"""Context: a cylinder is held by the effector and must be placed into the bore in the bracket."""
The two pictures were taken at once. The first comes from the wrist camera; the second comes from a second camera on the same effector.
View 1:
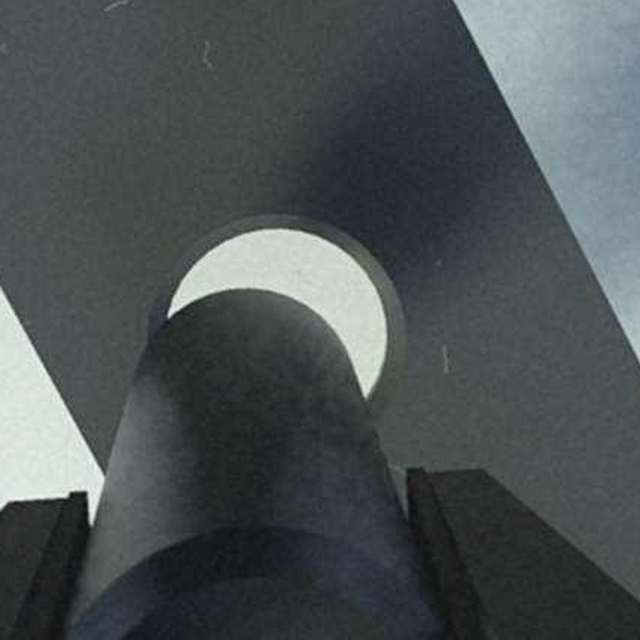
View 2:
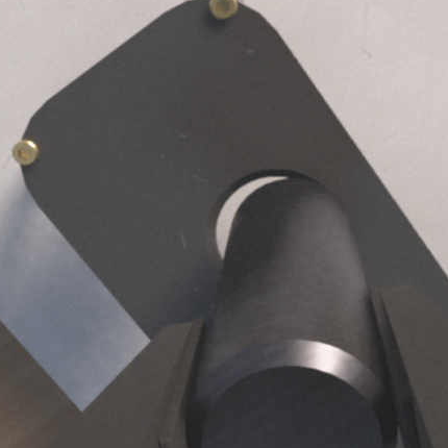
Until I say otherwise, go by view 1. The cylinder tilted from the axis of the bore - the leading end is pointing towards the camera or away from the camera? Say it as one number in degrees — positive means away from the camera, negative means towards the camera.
1
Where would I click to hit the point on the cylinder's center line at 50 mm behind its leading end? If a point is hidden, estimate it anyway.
x=251, y=607
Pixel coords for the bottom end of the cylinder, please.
x=244, y=395
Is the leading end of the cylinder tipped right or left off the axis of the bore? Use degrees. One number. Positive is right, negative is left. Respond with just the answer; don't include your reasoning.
-1
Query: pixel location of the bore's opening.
x=276, y=342
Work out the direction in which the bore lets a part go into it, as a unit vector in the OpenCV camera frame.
[-0.03, -0.06, 1.00]
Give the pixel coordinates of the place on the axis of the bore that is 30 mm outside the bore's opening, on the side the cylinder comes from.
x=281, y=433
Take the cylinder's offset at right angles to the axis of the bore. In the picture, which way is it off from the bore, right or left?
left
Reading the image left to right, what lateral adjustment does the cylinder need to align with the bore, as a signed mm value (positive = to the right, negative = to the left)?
+3.5 mm
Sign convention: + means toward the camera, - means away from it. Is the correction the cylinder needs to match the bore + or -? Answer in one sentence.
The correction is +.
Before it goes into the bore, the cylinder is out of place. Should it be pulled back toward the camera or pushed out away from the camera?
Pulled back
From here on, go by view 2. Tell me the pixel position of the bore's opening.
x=276, y=238
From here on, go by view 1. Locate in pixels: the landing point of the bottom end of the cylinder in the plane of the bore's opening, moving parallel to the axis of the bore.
x=245, y=371
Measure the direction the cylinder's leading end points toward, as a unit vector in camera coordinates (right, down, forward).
[-0.05, -0.04, 1.00]
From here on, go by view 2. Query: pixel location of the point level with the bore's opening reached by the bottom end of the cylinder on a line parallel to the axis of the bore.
x=291, y=221
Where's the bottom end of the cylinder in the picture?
x=292, y=234
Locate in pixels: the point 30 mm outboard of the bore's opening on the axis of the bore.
x=275, y=294
